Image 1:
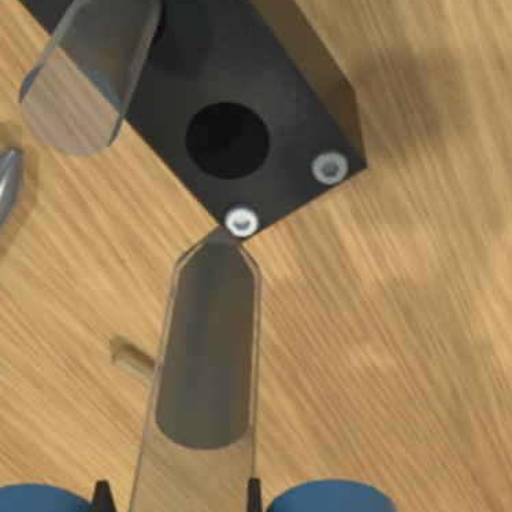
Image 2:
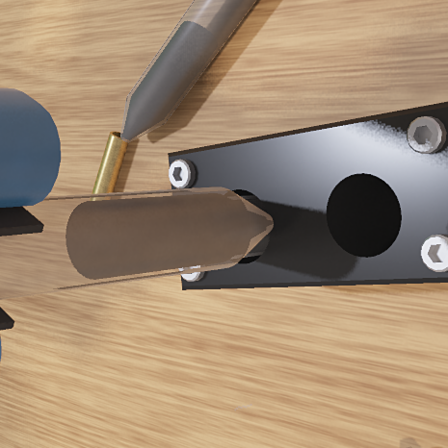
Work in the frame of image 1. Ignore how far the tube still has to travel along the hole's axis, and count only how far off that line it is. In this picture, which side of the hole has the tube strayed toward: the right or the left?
It has strayed toward the right.
